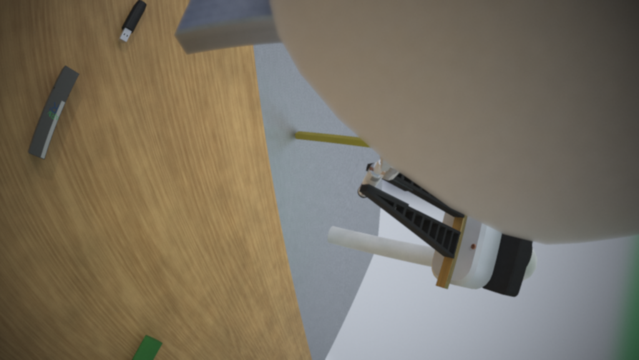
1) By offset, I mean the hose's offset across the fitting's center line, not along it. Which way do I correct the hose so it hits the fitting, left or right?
left
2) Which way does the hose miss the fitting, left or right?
right
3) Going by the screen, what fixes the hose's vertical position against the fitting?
Bring it higher
